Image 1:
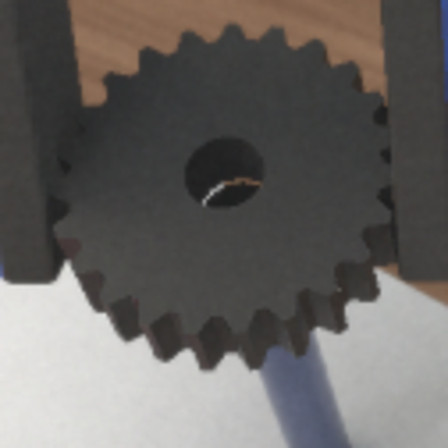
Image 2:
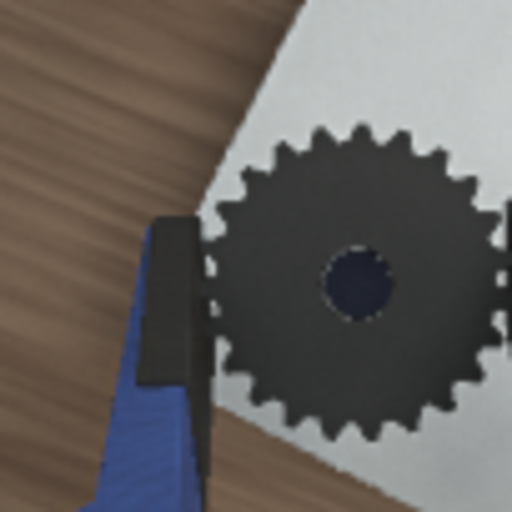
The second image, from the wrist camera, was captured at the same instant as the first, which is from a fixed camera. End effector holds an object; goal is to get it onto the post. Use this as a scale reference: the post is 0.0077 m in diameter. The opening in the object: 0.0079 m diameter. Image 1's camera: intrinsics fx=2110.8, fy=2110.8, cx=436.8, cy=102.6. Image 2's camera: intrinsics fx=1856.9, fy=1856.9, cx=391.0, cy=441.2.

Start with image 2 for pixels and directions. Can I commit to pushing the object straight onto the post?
Yes. It's lined up and straight, so guide it straight on.
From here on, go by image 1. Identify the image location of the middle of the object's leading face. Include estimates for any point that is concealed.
(238, 214)
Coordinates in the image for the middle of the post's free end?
(238, 215)
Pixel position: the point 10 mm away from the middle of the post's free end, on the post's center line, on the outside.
(221, 166)
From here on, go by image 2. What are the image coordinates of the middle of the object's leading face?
(357, 284)
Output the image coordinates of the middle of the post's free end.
(358, 284)
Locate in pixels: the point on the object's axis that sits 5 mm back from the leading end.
(356, 284)
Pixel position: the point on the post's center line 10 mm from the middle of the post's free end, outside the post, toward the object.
(357, 283)
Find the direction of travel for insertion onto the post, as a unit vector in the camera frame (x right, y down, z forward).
[-0.01, -0.08, 1.00]
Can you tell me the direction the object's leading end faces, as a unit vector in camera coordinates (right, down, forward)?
[-0.01, -0.08, 1.00]
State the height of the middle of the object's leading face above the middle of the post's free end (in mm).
0.3 mm
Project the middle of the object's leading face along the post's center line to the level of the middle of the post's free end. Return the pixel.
(357, 284)
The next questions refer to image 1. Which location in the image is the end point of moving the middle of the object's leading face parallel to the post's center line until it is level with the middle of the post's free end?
(239, 215)
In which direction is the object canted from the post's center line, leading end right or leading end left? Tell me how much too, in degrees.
0°
